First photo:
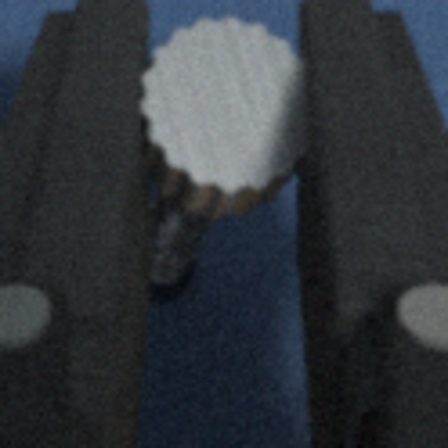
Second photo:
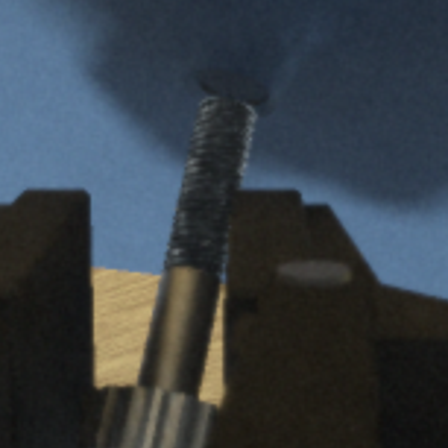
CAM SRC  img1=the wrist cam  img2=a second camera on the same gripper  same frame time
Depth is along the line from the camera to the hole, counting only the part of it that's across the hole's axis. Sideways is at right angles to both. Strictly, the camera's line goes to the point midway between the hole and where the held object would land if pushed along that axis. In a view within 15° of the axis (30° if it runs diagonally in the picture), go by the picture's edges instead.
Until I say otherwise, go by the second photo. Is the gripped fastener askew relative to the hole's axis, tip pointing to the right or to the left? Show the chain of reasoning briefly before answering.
Tip at [227, 108]
30 mm back along its center line: [166, 397]
If it were straight, that would be at [146, 396]
The difference has a component of 19.0 px to the right
At about 11.06 px/mm, that's 19.0 / 11.06 = 1.7 mm
Its back end leans asin(1.7 / 30) = 3° that way, so its tip points to the left
So: Left

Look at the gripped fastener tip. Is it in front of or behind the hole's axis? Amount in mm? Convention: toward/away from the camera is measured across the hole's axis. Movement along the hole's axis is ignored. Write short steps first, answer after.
The second photo: tip at [227, 108], hole at [230, 94]
The first photo: tip at [163, 252], hole at [160, 261]
Let g be the gap along the axis, d the offset away from the second photo's camera, and s the offset to the right in the second photo
s ≈ 0.1 mm
In the second photo it looks 1.5 mm out along the axis: 0.9 g + 0.44 d = 1.5
In the first photo it looks 0.8 mm out along the axis: 0.38 g + 0.86 d - 0.33 s = 0.8
Solving: g = 1.5 mm, d = 0.3 mm
So: 0.3 mm behind

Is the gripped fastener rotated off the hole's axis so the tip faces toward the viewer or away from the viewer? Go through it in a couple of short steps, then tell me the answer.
If it were straight, the gripped fastener would be seen about 65° from end-on
It's seen about 62° from end-on
Its back end leans 65 - 62 = 3° toward the viewer, so its tip points away from the viewer
So: Away

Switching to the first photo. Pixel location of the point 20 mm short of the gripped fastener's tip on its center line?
[195, 179]

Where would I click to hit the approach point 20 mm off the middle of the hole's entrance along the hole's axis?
[206, 182]

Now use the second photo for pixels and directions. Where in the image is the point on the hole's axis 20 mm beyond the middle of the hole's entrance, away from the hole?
[178, 279]

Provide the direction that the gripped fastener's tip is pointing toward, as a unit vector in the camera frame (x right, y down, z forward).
[0.18, -0.90, 0.39]

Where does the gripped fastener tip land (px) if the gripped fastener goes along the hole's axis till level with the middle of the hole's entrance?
[231, 95]

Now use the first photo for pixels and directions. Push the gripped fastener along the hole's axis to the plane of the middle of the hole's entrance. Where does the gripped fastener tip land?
[160, 257]
